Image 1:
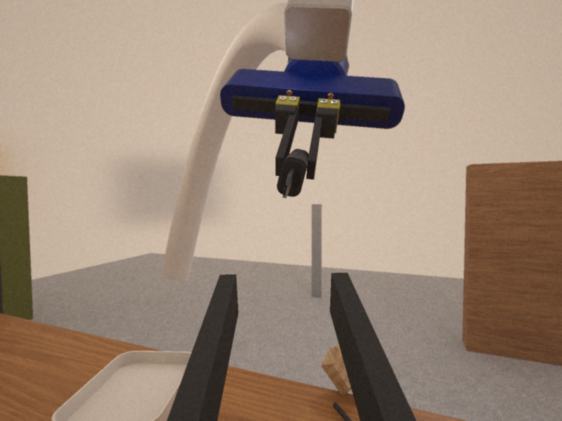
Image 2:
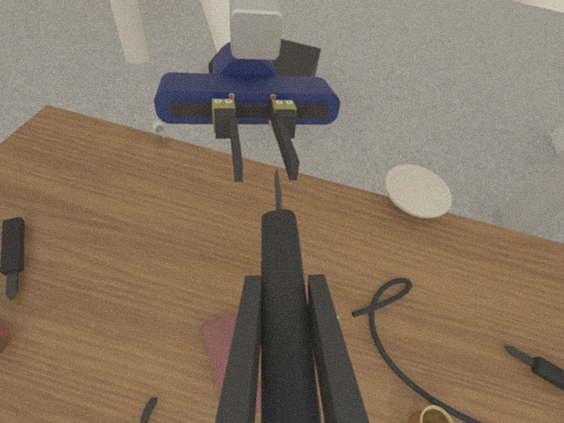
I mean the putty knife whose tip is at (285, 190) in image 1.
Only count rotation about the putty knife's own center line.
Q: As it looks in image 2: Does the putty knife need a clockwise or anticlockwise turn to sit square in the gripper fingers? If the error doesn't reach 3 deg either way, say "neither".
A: Clockwise
